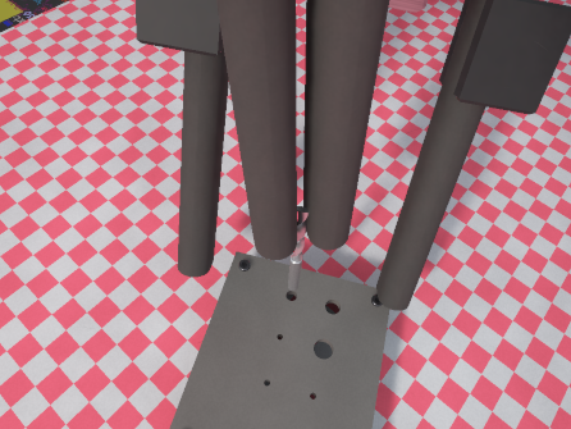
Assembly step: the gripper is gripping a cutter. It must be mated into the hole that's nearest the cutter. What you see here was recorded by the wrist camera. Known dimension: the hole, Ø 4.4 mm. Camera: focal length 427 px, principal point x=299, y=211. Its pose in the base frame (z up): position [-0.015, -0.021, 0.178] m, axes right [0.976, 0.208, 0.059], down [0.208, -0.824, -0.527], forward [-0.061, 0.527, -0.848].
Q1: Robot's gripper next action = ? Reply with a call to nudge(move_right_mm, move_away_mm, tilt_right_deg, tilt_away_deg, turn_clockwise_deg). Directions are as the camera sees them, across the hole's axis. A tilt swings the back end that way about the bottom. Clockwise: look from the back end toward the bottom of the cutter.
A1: nudge(-0.1, -0.1, 0, 0, 0)

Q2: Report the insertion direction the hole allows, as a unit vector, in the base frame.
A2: [0.00, 0.00, -1.00]

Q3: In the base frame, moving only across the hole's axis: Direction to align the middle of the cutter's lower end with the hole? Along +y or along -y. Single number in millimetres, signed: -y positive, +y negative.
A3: 0.1

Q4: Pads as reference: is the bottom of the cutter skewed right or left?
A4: left

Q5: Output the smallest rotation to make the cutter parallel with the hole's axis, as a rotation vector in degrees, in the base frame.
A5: [0, 0, 0]
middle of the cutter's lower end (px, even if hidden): x=293, y=286
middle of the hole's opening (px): x=291, y=295
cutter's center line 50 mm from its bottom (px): x=301, y=219
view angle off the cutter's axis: 22°
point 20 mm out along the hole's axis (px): x=294, y=275
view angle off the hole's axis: 21°
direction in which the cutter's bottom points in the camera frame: [-0.06, 0.53, 0.85]
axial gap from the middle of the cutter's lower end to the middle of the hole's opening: 9.7 mm
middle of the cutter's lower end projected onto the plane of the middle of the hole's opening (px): x=291, y=295
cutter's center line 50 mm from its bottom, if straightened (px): x=301, y=219
